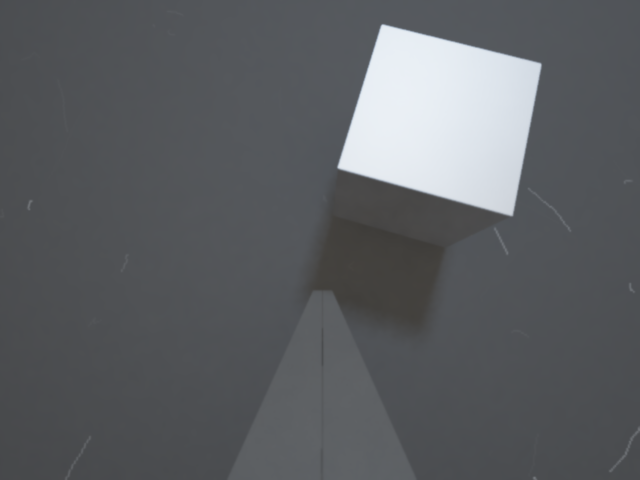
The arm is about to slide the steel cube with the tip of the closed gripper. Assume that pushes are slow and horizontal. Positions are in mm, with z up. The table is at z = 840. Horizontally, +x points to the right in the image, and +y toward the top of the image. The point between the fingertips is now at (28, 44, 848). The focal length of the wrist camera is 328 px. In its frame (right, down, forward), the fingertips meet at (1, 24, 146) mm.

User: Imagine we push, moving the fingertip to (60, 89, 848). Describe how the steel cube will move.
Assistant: It slides along with almost no turn.

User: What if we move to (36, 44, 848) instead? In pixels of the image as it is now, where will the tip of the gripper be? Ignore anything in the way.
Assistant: (339, 294)
